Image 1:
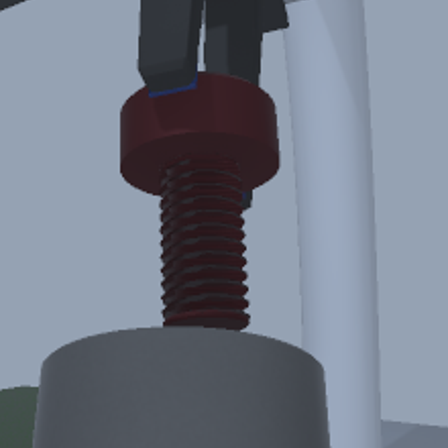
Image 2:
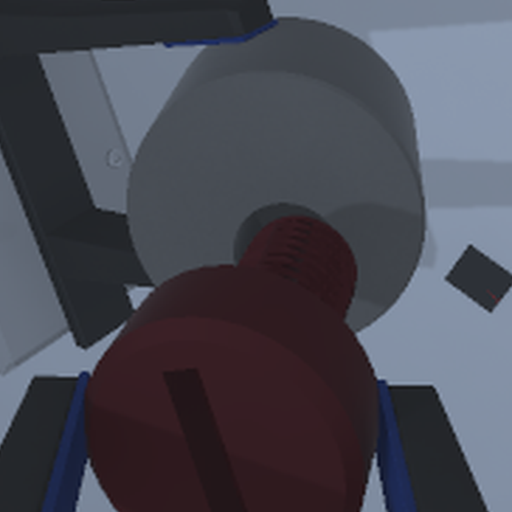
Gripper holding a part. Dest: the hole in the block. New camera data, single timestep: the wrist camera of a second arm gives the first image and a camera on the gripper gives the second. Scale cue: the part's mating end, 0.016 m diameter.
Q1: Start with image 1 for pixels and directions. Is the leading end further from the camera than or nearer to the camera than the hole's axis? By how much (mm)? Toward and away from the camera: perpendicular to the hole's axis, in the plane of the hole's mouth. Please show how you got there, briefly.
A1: Image 1: leading end at [206, 327], hole at [221, 375]
Image 2: leading end at [303, 264], hole at [286, 253]
Let g be the gap along the axis, d the offset away from image 1's camera, and s the offset to the right in image 1
s ≈ -2.5 mm
In image 1 it looks 8.4 mm out along the axis: 0.96 g - 0.29 d = 8.4
In image 2 it looks 2.5 mm across the axis (right is positive): 0.9 d + 0.43 s = 2.5
Solving: g = 9.9 mm, d = 4.0 mm
Answer: 4.0 mm further

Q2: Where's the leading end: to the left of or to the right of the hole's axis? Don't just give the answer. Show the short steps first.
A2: Leading end at [206, 327], hole at [221, 375]
Gap along the axis ≈ 9.9 mm
Pushed straight in, it lands at [206, 382]
Its miss has a component of 15.3 px to the left
Scale that way ≈ 6.02 px/mm
Offset = 15.3 / 6.02 = 2.5 mm
Answer: Left

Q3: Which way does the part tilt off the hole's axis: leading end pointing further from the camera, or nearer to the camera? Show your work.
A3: Leading end at [206, 327]
30 mm back along its center line: [200, 171]
If it were straight, that would be at [206, 181]
The difference has a component of 12.0 px nearer to the camera
At about 2.79 px/mm, that's 12.0 / 2.79 = 4.3 mm
Its rear end leans asin(4.3 / 30) = 8° that way, so its leading end points further from the camera
Answer: Further

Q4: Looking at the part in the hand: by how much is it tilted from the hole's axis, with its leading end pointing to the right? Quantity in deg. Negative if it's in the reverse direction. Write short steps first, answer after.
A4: Leading end at [206, 327]
30 mm back along its center line: [200, 171]
If it were straight, that would be at [206, 181]
The difference has a component of 5.9 px to the left
At about 5.19 px/mm, that's 5.9 / 5.19 = 1.1 mm
Its rear end leans asin(1.1 / 30) = 2° that way, so its leading end points to the right
Answer: 2
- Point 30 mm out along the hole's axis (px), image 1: [220, 215]
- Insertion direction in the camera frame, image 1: [-0.02, 0.88, -0.48]
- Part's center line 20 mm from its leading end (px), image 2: [268, 340]
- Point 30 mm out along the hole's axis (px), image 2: [266, 366]
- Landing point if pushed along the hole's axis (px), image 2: [307, 233]

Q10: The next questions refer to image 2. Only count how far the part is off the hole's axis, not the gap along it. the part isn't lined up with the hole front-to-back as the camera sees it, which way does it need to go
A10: back, away from the camera
